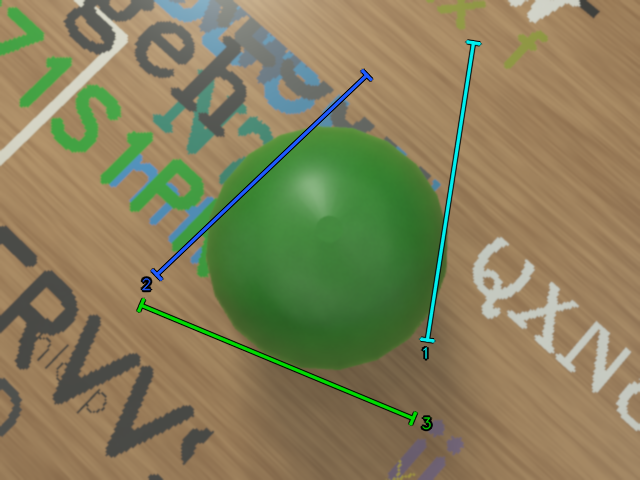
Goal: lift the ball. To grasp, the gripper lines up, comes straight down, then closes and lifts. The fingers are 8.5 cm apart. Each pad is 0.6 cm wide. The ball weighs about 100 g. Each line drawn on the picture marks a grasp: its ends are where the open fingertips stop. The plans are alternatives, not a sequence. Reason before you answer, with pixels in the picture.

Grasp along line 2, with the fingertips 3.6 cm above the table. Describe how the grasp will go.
Open fingertips: (156, 274) and (366, 75)
Way in: clear.
The fingers overlap it by 2.1 cm from their tips.
They meet a corner or a slope.
That's too steep for friction to hold.
Answer: It slips out as the fingers close.

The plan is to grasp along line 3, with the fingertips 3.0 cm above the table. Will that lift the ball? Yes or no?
Open fingertips: (141, 305) and (413, 418)
Way in: clear.
The fingers overlap it by 1.4 cm from their tips.
They only catch its edge, so the first finger pushes it aside.
Answer: No
